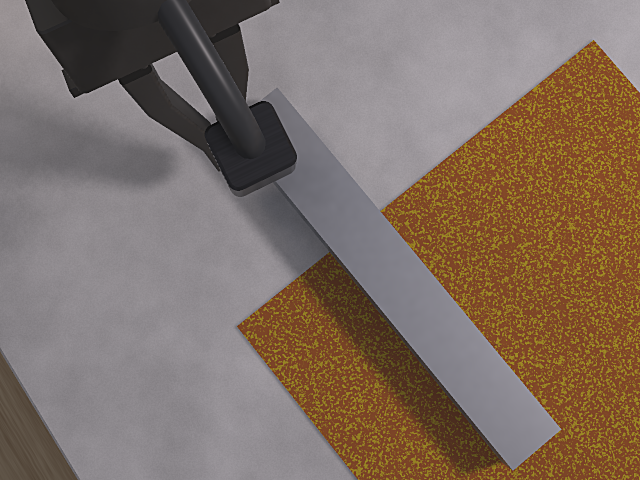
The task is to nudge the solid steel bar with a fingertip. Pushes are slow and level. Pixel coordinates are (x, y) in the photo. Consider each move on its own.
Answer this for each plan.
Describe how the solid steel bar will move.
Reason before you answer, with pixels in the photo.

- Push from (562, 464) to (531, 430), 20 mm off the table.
Center of mass: (390, 275)
The line of the push goes through the center of mass.
That leaves almost no lever to turn it.
Answer: It slides along with almost no turn.

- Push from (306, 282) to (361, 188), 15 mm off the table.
Center of mass: (390, 275)
Looking along the push, its line passes 41 mm left of the center of mass.
Pushing on the left turns it clockwise.
Answer: It slides, and turns clockwise by about 20° (seen from above).
